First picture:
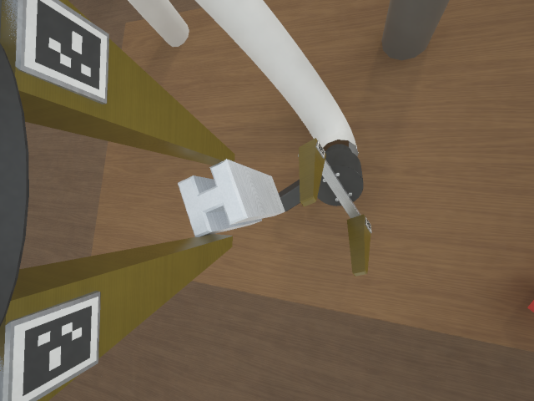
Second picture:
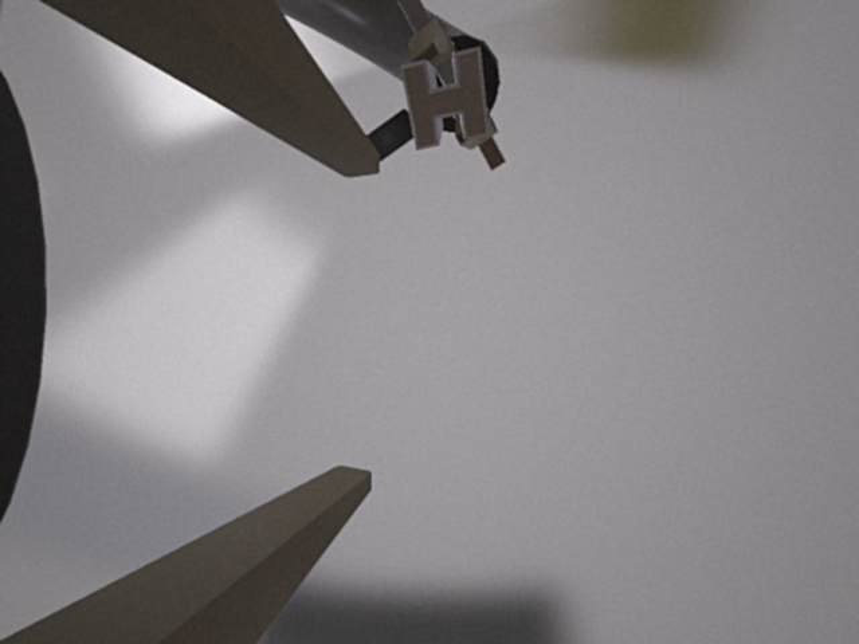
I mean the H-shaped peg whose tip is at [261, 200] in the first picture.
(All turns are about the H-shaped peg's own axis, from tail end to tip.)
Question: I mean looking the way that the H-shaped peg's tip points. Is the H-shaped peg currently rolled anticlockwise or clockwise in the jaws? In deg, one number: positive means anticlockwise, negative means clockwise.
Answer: 22.6
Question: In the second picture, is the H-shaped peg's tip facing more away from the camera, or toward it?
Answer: Toward
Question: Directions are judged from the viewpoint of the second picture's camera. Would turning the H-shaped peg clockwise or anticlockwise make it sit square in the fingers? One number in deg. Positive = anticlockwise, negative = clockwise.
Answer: 22.6
